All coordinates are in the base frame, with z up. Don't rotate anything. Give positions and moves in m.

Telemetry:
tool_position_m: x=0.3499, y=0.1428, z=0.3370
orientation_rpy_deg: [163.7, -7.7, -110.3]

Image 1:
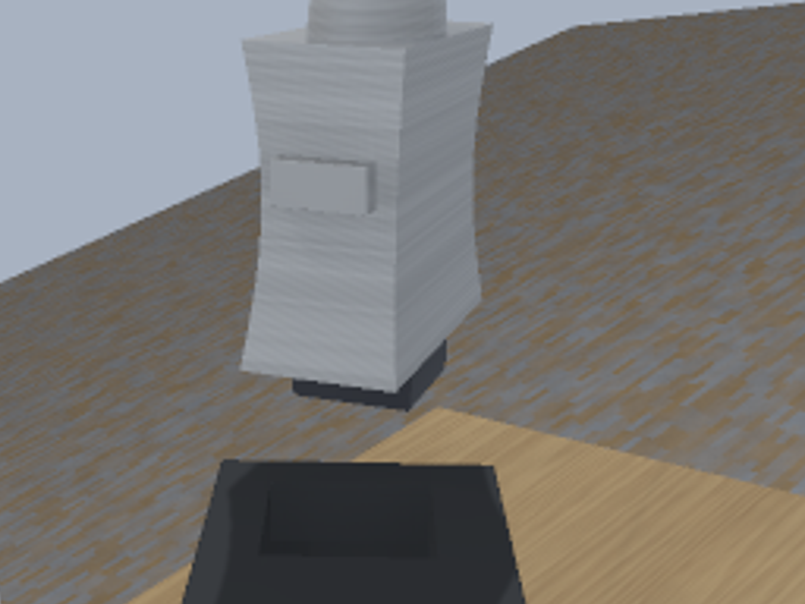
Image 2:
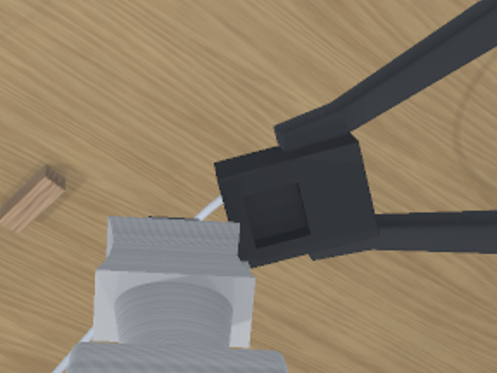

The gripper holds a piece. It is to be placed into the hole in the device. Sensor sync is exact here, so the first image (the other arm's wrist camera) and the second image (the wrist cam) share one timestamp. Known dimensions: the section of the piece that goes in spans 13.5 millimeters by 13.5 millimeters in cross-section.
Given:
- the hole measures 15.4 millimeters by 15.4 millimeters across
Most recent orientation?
[163.7, -7.7, -110.3]
